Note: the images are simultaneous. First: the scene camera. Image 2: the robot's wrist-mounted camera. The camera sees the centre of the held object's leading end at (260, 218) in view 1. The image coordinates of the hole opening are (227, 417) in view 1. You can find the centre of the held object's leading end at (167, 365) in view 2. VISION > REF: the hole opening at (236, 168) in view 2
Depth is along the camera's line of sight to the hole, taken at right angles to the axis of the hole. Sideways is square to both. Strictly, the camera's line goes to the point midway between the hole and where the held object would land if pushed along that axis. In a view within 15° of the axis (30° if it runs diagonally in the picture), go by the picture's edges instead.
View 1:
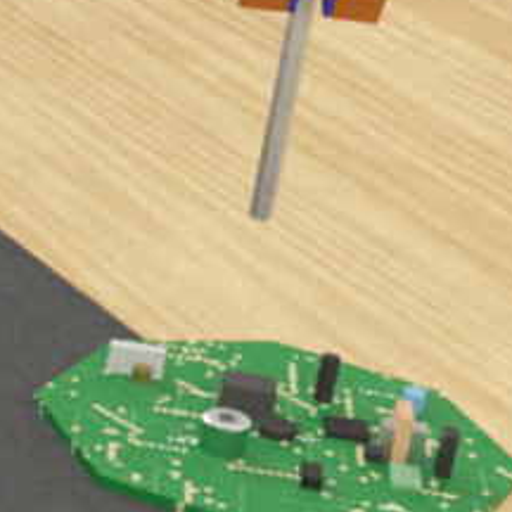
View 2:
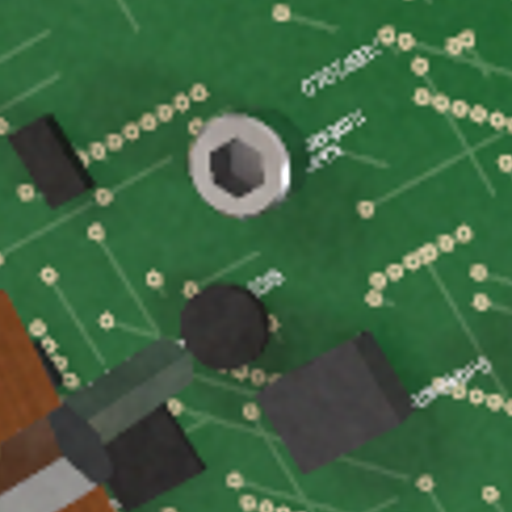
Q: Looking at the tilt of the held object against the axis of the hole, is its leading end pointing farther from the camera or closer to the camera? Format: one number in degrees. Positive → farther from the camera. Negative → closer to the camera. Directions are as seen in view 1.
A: 0
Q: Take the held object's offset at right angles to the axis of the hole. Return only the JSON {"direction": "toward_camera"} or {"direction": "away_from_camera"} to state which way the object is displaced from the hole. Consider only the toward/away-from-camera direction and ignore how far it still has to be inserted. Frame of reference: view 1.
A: {"direction": "away_from_camera"}
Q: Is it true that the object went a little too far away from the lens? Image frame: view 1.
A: Yes
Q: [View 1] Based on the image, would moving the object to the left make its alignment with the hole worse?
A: Yes
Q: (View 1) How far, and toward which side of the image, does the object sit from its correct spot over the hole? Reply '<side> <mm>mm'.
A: left 1mm
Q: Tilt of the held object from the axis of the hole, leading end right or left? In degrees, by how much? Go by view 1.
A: 0°
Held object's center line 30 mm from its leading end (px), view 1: (294, 46)
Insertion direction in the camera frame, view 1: [-0.10, 0.90, 0.42]
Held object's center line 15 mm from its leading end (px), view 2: (85, 420)
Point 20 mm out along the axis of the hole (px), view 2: (150, 209)
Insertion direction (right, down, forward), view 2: [0.07, -0.29, 0.96]
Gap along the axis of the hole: 33 mm
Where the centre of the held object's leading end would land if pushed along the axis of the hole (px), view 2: (304, 274)
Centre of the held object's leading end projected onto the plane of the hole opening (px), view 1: (225, 395)
